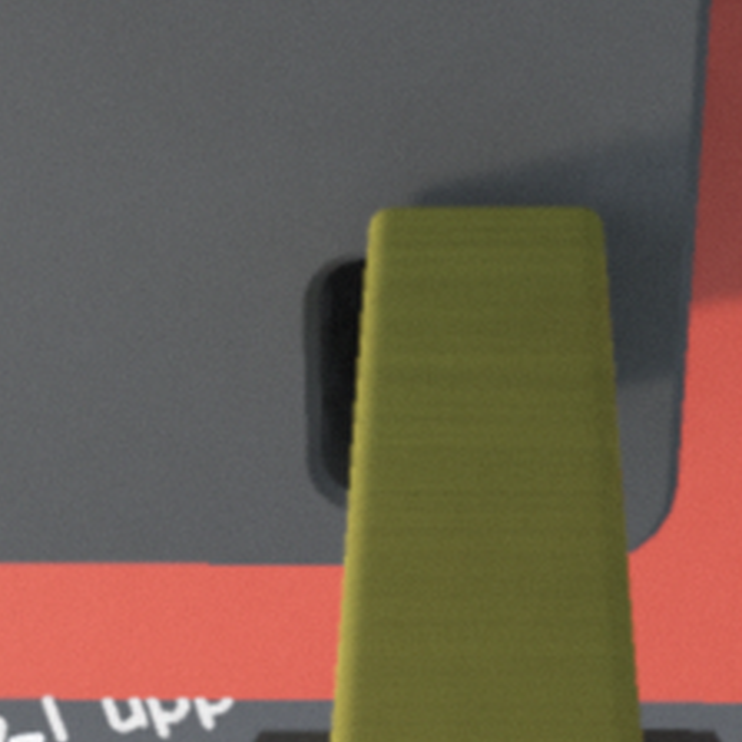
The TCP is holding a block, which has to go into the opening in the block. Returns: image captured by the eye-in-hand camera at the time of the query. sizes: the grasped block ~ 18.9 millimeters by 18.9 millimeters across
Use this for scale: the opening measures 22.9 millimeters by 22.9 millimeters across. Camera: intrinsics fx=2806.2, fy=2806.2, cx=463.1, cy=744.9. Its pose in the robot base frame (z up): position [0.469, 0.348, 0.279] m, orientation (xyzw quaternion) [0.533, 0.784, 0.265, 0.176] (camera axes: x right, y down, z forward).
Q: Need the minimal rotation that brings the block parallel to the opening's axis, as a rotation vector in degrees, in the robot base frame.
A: [-1, 1, 0]

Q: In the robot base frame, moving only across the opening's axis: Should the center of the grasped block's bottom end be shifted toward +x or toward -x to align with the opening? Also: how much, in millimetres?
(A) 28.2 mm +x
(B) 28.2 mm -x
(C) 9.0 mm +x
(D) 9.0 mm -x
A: C

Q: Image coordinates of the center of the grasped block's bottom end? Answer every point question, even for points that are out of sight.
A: [486, 308]

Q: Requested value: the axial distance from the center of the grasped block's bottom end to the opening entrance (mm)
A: 2.0

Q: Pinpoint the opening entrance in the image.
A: [454, 387]

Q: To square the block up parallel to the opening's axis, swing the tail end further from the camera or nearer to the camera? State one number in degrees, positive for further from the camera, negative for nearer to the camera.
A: 1

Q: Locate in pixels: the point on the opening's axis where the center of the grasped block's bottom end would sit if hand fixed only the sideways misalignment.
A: [454, 399]

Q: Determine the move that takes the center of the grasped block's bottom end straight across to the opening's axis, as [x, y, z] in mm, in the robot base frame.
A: [9.0, 0.7, 0.0]

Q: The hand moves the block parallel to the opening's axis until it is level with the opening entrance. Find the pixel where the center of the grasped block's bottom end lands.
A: [486, 297]

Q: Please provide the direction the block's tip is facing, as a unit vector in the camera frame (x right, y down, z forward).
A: [0.01, -0.59, 0.81]

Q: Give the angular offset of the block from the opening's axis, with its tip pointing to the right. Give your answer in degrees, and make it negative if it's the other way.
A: 1

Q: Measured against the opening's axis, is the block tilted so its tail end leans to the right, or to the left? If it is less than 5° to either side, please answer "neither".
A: neither

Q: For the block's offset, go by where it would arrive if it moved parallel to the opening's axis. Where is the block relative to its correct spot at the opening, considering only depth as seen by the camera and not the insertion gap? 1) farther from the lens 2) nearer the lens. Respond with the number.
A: 2

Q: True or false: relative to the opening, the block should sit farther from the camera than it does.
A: True
